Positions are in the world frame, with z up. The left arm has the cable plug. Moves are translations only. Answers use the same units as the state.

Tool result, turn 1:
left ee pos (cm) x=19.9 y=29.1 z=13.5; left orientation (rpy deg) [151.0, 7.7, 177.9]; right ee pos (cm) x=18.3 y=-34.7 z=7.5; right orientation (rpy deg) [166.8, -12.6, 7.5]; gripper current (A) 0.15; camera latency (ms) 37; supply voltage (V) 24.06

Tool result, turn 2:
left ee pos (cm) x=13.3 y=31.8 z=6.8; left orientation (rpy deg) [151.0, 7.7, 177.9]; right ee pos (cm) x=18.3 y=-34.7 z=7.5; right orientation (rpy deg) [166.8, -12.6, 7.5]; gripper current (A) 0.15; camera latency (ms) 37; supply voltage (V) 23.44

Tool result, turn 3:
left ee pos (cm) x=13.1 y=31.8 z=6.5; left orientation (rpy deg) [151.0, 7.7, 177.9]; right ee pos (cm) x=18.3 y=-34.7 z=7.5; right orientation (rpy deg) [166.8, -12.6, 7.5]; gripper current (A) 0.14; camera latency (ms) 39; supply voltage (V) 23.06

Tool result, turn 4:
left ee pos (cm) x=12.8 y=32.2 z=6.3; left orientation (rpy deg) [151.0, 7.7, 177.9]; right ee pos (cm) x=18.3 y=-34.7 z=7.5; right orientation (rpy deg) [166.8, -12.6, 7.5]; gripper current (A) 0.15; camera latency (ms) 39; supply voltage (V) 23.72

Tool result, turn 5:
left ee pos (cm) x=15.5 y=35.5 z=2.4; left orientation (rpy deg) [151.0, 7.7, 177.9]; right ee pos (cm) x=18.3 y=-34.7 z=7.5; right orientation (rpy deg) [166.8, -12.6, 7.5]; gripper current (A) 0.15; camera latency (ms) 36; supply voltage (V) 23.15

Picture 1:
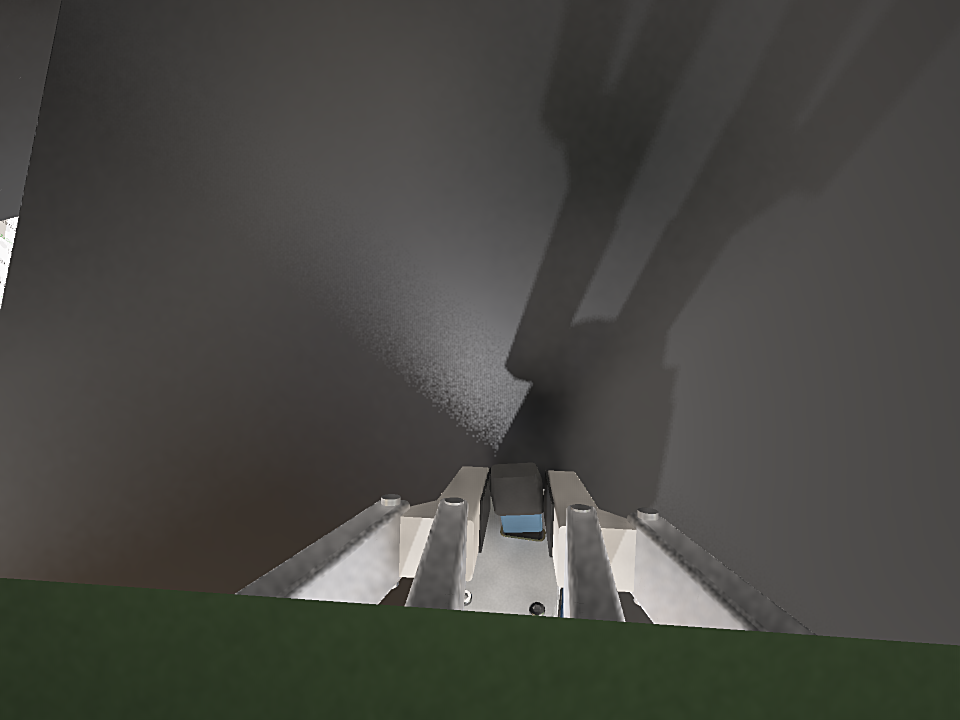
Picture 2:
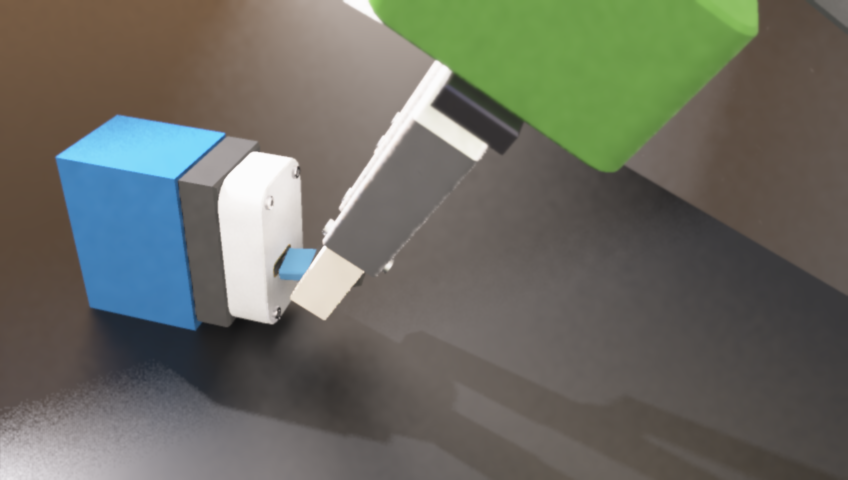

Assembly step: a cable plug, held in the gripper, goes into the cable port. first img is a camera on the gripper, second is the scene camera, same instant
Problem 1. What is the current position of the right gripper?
x=18.3 y=-34.7 z=7.5
